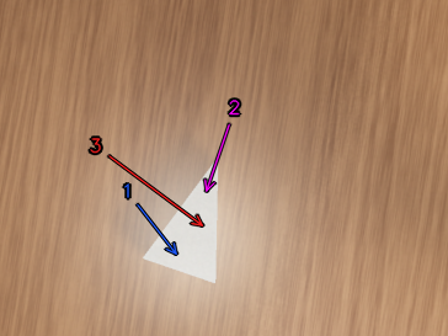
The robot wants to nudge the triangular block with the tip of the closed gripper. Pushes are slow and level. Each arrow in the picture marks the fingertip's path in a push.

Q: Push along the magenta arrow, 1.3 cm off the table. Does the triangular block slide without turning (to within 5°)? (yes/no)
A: yes
